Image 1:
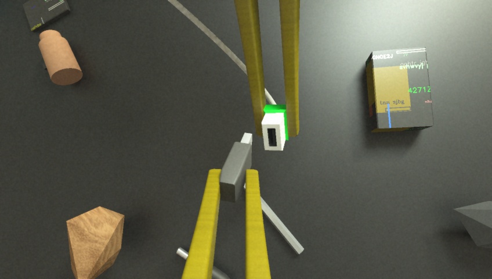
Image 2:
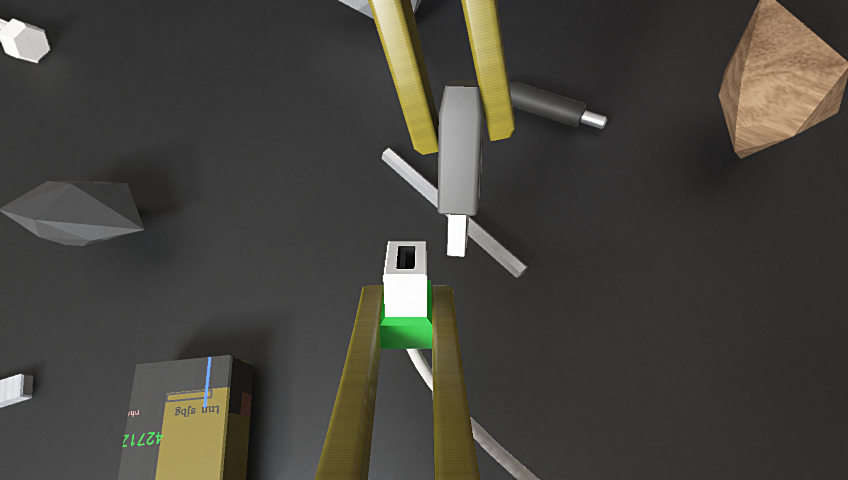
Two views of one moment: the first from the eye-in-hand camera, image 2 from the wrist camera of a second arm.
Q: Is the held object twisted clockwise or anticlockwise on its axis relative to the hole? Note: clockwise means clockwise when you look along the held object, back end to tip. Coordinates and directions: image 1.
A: clockwise

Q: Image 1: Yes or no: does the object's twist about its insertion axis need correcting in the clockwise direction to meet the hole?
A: No

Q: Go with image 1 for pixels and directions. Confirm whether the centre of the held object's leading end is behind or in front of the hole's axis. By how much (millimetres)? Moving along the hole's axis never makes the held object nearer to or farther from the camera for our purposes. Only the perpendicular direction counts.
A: behind, 7 mm

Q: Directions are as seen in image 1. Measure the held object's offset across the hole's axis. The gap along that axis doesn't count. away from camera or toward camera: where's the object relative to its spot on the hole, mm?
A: away from camera, 7 mm

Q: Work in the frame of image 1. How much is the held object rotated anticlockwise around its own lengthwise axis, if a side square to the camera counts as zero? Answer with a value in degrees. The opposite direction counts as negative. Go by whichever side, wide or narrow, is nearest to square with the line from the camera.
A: +17.4

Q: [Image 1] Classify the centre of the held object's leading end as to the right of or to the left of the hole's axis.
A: left

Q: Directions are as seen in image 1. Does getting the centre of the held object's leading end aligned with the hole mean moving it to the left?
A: no

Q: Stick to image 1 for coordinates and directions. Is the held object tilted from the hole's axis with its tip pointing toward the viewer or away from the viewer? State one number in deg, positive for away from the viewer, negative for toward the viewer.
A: -3.2

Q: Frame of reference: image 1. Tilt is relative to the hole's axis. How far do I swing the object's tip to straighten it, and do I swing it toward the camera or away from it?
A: 3.2°, away from the camera

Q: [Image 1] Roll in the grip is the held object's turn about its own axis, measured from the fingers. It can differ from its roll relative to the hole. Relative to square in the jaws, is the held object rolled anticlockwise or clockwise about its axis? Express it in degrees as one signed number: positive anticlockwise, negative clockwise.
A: +0.8

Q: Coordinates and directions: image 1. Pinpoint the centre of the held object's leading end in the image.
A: (248, 141)

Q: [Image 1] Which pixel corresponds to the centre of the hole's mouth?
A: (272, 137)

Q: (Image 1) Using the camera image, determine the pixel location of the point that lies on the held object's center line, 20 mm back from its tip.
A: (239, 162)

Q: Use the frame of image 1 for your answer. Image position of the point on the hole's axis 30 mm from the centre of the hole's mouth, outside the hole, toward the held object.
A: (261, 168)

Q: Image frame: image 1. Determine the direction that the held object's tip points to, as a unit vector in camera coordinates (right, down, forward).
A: [0.24, -0.57, 0.79]

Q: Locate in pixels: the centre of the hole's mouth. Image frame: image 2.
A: (406, 256)

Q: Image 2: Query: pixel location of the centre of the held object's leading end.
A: (458, 246)

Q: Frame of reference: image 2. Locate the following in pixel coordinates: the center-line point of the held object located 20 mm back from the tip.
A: (460, 174)

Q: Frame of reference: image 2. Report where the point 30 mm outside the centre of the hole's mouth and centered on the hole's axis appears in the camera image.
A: (403, 148)

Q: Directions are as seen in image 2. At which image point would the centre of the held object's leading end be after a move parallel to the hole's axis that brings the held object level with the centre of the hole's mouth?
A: (457, 253)

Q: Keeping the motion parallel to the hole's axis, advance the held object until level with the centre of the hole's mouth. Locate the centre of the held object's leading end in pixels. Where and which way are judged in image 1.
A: (249, 139)

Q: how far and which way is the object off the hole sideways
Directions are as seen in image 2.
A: 14 mm right
